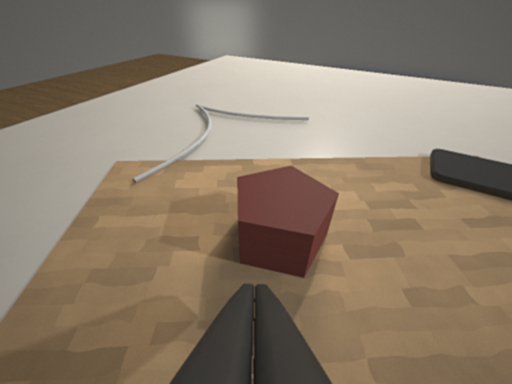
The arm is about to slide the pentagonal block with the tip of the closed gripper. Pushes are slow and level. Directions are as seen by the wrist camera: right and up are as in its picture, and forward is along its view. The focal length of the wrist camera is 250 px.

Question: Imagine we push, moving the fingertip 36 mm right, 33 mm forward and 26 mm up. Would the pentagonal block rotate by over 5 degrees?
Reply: Yes.

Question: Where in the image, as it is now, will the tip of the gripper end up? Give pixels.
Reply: (310, 236)
